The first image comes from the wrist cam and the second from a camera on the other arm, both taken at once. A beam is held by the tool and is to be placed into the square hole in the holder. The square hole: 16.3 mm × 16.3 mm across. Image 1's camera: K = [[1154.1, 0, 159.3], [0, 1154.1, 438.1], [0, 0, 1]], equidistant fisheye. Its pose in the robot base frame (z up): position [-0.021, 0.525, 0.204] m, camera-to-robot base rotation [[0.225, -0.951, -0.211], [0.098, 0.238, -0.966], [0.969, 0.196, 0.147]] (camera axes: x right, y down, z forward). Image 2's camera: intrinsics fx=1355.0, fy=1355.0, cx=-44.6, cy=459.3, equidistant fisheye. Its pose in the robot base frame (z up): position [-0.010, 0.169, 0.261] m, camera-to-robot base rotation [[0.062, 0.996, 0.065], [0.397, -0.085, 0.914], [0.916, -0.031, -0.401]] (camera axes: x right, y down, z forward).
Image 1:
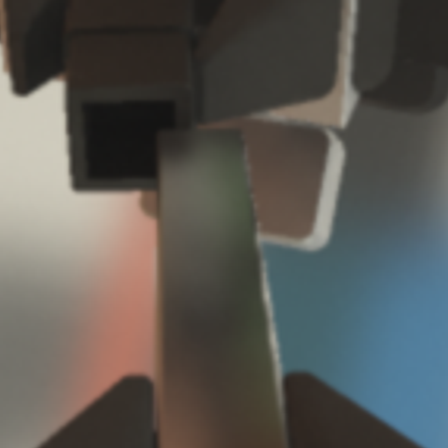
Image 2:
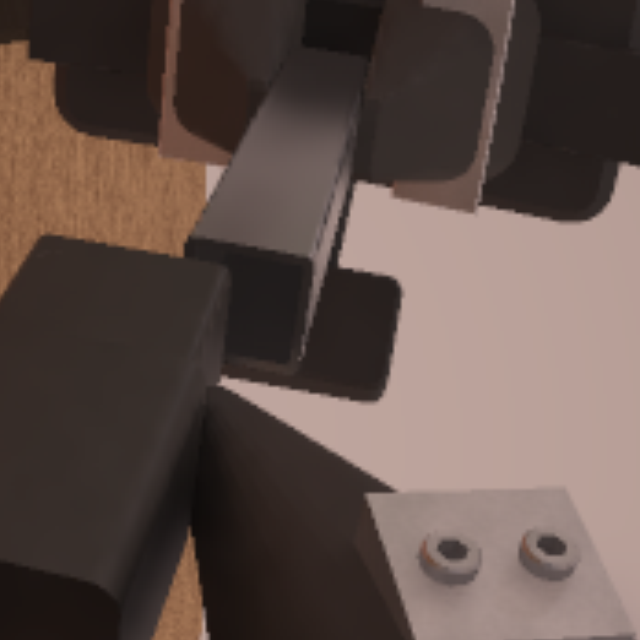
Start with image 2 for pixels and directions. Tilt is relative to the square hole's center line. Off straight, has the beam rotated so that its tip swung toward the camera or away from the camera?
Toward the camera
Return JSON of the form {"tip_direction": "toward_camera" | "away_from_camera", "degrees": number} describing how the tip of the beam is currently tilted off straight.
{"tip_direction": "toward_camera", "degrees": 8}
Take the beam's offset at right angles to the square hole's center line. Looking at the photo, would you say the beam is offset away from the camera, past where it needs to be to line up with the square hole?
No
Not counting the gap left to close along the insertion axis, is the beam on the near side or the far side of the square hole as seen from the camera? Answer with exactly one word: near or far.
near
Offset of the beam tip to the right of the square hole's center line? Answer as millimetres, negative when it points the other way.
11
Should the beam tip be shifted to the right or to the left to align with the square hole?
left
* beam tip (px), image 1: x=200, y=168
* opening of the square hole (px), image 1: x=130, y=140
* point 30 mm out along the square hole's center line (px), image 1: x=128, y=238
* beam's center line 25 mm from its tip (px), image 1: x=204, y=232
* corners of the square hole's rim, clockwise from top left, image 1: x=81, y=102, x=175, y=99, x=176, y=178, x=86, y=180
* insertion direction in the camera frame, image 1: [-0.01, -0.71, 0.70]
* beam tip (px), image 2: x=242, y=306
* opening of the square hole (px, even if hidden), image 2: x=128, y=330
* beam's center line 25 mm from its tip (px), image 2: x=271, y=232
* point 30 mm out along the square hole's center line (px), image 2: x=184, y=212
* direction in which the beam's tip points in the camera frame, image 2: [-0.34, 0.49, -0.81]
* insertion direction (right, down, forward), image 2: [-0.35, 0.60, -0.72]
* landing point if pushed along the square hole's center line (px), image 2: x=235, y=326
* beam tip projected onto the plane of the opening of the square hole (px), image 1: x=199, y=155
